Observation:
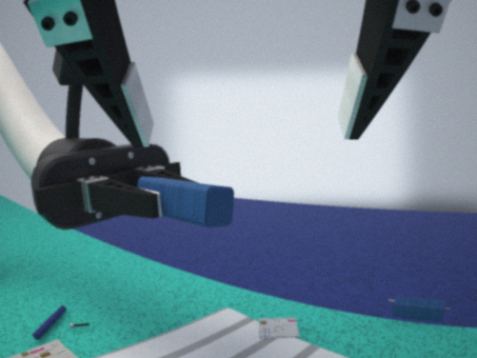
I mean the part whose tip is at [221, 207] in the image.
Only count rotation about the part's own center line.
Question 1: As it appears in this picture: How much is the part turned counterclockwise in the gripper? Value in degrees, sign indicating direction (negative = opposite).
-13
